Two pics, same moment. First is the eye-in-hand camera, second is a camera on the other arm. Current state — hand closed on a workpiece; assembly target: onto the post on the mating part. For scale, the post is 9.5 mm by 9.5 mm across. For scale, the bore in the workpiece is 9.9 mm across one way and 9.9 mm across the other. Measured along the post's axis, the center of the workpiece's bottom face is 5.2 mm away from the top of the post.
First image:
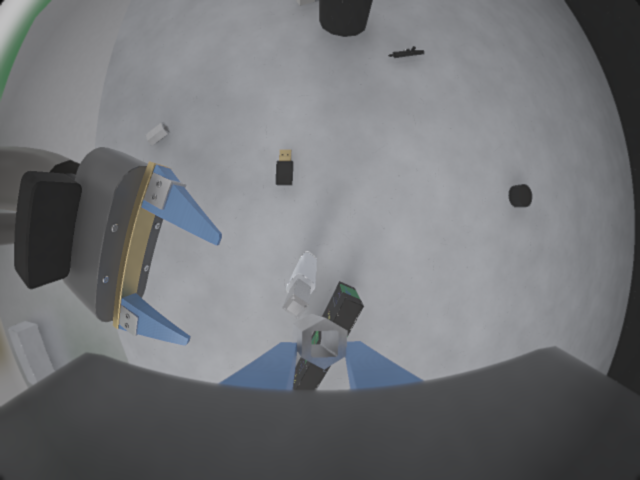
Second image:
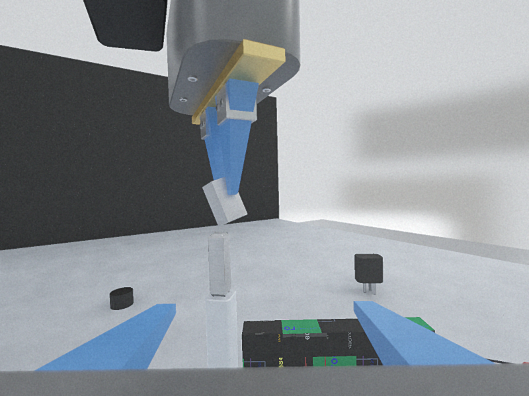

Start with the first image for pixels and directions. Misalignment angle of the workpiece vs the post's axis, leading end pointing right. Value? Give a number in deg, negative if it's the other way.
-10
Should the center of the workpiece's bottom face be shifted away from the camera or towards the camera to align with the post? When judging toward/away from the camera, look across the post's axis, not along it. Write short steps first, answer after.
The first image: leading end at (310, 334), post at (295, 308)
The second image: leading end at (233, 220), post at (218, 232)
Let g be the gap along the axis, d the offset away from the first image's camera, and s the offset to the right in the first image
s ≈ 9.0 mm
In the first image it looks 9.9 mm out along the axis: 0.36 g + 0.93 d - 0.1 s = 9.9
In the second image it looks 6.9 mm out along the axis: 0.98 g + 0.02 d + 0.19 s = 6.9
Solving: g = 5.1 mm, d = 9.6 mm
Answer: Towards
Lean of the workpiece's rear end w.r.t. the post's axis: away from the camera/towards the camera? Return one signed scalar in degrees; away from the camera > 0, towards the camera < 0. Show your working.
Leading end at (310, 334)
20 mm back along its center line: (321, 341)
If it were straight, that would be at (309, 357)
The difference has a component of 14.9 px towards the camera
At about 2.23 px/mm, that's 14.9 / 2.23 = 6.7 mm
Its rear end leans asin(6.7 / 20) = 20° that way, so its leading end points away from the camera
Answer: -20
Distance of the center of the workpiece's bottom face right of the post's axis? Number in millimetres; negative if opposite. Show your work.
Leading end at (310, 334), post at (295, 308)
Gap along the axis ≈ 5.2 mm
Pushed straight on, it lands at (311, 329)
Its miss has a component of 19.3 px right
Scale that way ≈ 2.14 px/mm
Offset = 19.3 / 2.14 = 9.0 mm
Answer: 9.0
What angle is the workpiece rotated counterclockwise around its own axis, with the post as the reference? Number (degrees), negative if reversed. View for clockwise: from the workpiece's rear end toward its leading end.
32
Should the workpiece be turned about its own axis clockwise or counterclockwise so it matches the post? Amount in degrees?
Clockwise, 32°
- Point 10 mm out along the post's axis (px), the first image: (292, 316)
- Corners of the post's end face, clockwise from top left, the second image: (209, 234), (215, 231), (227, 231), (223, 234)
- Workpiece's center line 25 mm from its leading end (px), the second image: (217, 182)
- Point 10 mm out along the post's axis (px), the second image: (218, 215)
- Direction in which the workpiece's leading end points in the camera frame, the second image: [0.39, 0.92, -0.05]
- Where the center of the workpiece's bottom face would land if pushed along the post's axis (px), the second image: (233, 228)
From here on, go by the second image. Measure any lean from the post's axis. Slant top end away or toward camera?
toward
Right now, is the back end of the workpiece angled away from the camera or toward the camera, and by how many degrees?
Away from the camera, 9 degrees
